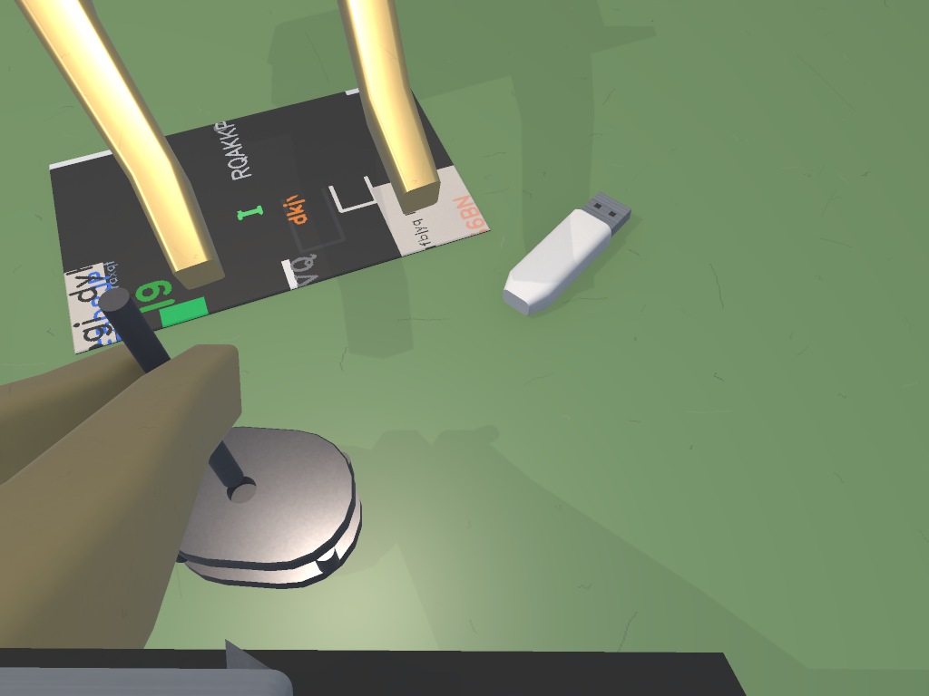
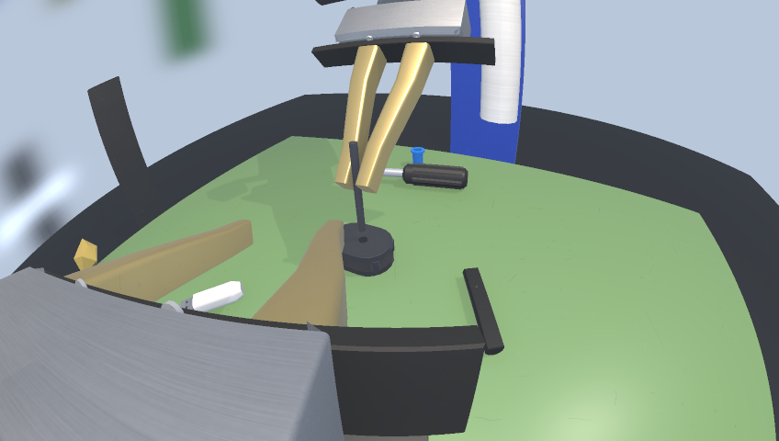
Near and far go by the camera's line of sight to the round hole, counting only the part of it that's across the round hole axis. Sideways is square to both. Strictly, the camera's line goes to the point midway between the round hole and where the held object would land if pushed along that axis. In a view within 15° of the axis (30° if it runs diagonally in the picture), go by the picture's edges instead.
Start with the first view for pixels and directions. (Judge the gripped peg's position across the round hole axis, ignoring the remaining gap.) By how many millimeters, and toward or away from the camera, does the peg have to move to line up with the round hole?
0.6 mm away from the camera.
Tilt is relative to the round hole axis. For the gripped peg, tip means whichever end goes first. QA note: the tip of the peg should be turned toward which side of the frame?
Left
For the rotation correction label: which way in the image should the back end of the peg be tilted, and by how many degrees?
Right, 1.8°
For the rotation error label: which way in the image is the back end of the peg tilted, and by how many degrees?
Left, 1.8°
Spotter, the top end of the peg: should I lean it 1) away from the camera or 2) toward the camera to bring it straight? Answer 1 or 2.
2
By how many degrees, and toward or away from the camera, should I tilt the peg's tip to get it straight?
3.2 degrees, away from the camera.
